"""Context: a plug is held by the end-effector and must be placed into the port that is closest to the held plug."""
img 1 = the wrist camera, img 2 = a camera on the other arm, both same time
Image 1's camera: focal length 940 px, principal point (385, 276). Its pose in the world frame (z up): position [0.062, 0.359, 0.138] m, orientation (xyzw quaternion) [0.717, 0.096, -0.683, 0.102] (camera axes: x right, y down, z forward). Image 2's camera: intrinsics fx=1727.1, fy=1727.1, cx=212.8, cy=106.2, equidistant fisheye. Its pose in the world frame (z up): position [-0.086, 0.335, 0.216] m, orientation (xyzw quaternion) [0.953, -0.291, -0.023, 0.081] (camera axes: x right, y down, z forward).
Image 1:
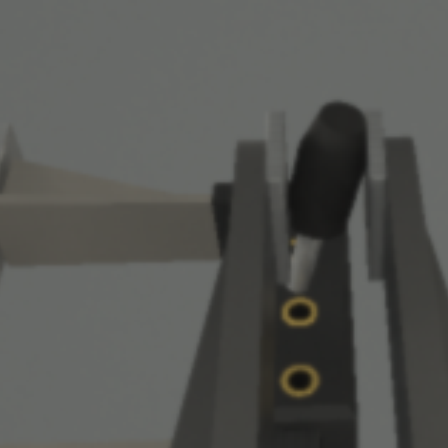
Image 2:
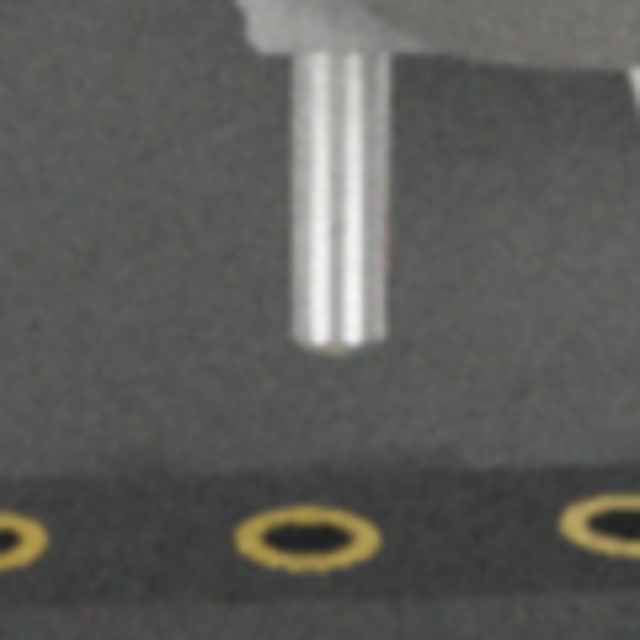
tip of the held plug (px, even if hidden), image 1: (296, 285)
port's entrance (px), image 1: (299, 312)
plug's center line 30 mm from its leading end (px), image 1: (331, 160)
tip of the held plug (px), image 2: (338, 350)
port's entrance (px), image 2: (307, 538)
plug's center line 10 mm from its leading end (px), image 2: (339, 118)
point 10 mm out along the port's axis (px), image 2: (309, 325)
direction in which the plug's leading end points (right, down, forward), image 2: [-0.01, 1.00, -0.05]
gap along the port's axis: 8.9 mm
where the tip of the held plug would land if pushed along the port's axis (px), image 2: (335, 538)
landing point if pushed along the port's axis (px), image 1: (299, 317)
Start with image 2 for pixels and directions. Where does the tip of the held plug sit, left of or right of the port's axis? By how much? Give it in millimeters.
right, 1.2 mm
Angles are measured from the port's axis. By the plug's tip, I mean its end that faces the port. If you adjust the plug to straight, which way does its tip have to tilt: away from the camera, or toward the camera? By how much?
Away from the camera, 12 degrees
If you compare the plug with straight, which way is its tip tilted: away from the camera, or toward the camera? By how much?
Toward the camera, 12 degrees
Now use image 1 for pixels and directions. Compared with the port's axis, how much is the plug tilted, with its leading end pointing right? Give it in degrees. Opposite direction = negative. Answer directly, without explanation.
-12
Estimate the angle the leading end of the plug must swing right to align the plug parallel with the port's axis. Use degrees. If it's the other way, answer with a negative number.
12
